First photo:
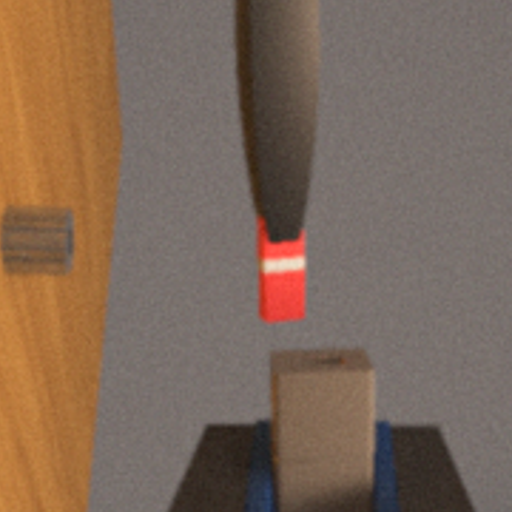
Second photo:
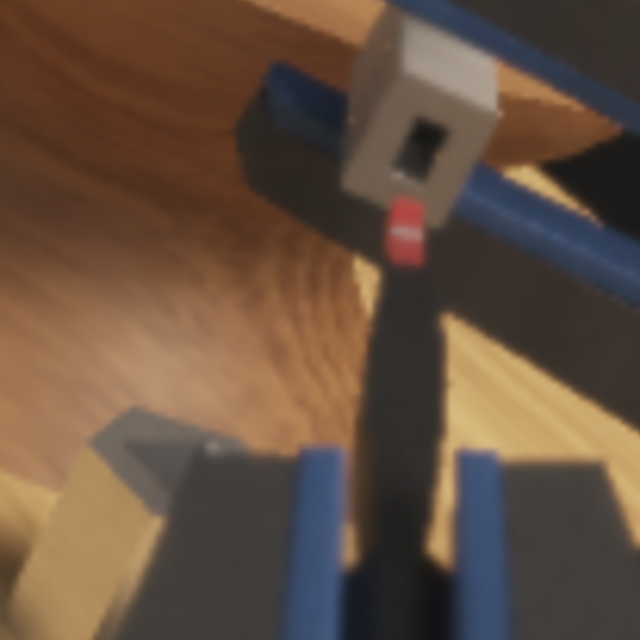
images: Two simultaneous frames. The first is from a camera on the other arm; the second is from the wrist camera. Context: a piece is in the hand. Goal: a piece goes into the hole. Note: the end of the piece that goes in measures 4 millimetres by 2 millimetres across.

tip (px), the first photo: (281, 318)
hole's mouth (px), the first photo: (320, 360)
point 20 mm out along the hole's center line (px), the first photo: (318, 159)
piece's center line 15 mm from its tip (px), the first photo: (279, 164)
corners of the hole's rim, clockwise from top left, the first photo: (296, 357), (341, 355), (344, 363), (298, 364)
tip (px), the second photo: (403, 226)
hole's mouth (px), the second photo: (419, 151)
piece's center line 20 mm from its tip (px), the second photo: (400, 360)
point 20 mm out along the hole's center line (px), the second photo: (419, 272)
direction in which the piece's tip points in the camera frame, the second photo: [0.01, -0.40, 0.92]
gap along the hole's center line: 0.5 cm
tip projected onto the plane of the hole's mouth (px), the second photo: (403, 199)
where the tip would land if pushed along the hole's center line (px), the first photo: (282, 363)
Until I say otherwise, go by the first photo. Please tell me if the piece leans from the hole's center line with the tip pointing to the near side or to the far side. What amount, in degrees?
0°
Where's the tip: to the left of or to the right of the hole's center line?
left
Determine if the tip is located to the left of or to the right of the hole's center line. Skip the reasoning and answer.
left
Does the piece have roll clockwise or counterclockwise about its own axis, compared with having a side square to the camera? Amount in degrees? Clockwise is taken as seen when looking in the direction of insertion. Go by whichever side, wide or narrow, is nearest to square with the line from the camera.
Unclear from this view: probably between 3° clockwise and 30° counterclockwise. A closer look or another angle would help.
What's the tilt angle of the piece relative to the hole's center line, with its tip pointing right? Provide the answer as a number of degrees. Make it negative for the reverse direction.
0
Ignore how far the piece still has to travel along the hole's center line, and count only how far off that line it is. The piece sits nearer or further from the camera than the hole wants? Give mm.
Nearer, 1 mm.
